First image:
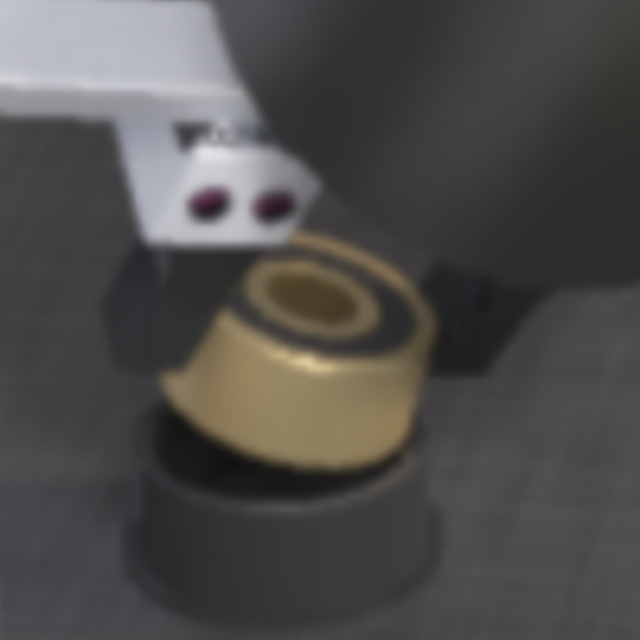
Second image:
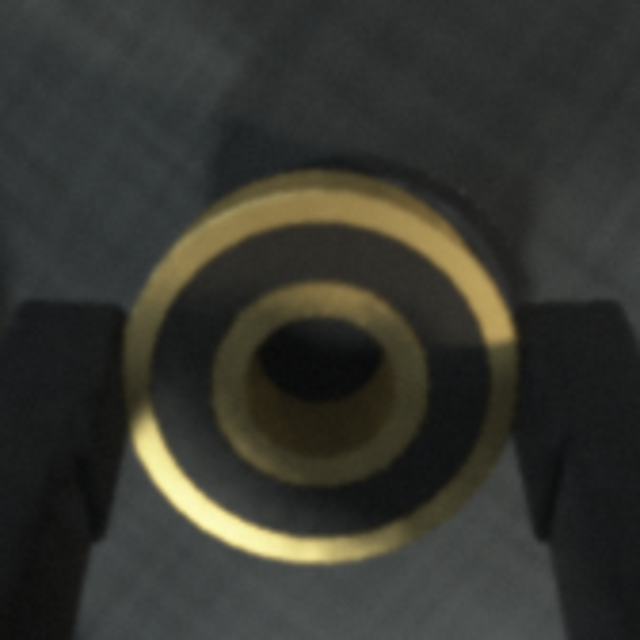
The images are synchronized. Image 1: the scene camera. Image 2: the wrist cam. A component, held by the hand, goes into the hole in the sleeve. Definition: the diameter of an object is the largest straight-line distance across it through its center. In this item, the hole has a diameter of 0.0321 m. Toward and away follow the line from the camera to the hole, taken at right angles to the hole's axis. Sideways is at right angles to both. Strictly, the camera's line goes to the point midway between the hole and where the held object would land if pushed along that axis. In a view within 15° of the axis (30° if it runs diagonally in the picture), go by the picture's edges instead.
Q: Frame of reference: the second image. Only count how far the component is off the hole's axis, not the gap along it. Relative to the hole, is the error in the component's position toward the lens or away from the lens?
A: Toward the lens
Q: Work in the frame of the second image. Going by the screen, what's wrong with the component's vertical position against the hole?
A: It's high
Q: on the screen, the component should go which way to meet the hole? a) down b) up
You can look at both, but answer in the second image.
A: a
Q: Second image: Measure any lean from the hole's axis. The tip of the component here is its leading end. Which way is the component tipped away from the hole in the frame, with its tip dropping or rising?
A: rising
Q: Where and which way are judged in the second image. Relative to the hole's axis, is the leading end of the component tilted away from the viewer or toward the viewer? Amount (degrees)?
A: away, 8°
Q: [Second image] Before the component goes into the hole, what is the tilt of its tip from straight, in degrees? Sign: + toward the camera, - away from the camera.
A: -8°
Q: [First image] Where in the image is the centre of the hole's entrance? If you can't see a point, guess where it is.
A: (280, 434)
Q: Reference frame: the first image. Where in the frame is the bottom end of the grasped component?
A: (283, 391)
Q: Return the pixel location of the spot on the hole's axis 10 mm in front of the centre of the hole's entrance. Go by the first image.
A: (278, 362)
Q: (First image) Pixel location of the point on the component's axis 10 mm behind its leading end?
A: (304, 323)
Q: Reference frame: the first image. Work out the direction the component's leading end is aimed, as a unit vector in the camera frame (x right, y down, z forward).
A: [-0.26, 0.88, 0.40]
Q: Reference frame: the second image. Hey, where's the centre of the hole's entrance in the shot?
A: (317, 356)
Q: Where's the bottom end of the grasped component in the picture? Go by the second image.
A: (320, 341)
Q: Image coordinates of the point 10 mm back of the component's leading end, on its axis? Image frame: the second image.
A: (320, 374)
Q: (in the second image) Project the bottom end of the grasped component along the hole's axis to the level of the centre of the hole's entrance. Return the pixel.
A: (331, 336)
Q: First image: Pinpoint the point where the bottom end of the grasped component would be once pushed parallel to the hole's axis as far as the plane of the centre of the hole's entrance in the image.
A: (284, 424)
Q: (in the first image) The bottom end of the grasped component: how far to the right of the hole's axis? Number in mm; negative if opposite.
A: 1
